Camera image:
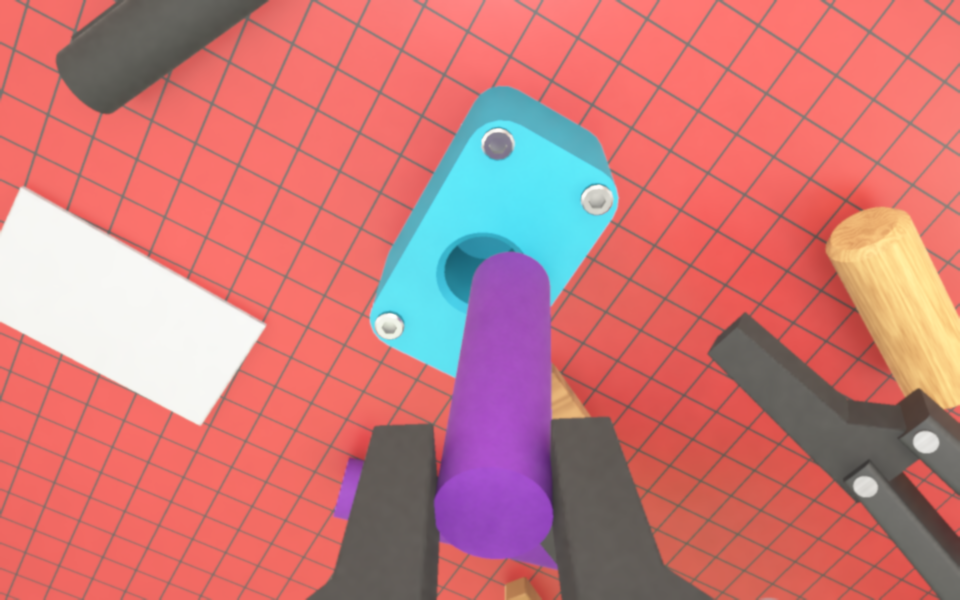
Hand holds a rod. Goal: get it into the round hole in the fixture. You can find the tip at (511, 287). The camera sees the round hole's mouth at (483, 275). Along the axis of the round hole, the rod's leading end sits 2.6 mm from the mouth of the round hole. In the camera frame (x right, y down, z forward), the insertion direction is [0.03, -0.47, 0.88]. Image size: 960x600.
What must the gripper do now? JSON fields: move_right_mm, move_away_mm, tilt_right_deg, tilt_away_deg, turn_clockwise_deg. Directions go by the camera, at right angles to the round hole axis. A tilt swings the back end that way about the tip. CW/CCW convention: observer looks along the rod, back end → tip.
{"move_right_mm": -6.3, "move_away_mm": -1.5, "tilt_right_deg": 3, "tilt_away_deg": 0, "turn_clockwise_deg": 0}
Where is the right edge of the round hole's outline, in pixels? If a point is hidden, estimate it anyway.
(522, 276)
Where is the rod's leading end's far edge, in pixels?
(510, 321)
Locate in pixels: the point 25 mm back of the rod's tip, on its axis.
(506, 345)
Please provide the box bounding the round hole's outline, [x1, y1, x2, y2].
[444, 240, 522, 310]
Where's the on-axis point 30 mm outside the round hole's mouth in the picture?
(479, 344)
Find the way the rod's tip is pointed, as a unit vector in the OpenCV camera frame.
[0.07, -0.47, 0.88]
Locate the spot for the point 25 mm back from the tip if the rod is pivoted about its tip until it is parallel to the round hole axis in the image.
(512, 345)
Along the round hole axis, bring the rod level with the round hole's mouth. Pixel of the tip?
(510, 282)
